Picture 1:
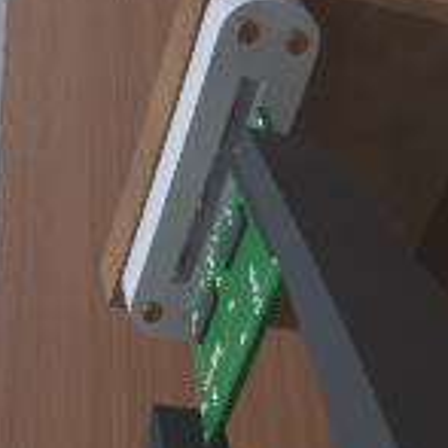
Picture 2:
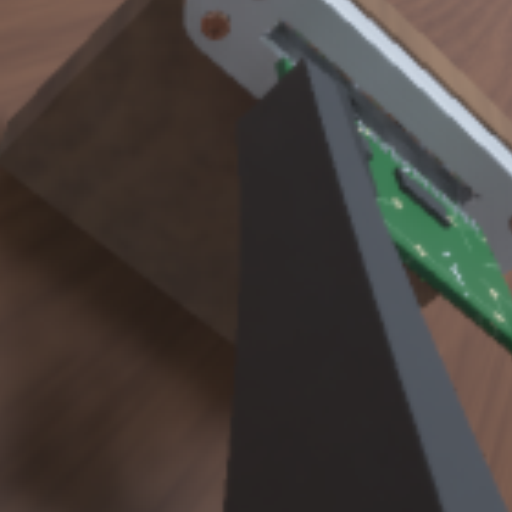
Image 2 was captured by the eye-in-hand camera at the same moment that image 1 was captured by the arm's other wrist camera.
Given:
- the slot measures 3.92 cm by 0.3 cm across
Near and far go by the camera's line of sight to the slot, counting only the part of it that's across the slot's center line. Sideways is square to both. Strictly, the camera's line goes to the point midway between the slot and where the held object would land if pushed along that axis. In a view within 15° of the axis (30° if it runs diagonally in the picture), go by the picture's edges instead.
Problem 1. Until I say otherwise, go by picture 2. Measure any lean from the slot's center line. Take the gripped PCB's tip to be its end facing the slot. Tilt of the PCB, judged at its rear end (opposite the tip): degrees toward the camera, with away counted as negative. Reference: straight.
3°
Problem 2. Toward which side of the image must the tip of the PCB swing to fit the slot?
Right
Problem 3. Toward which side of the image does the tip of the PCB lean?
Left
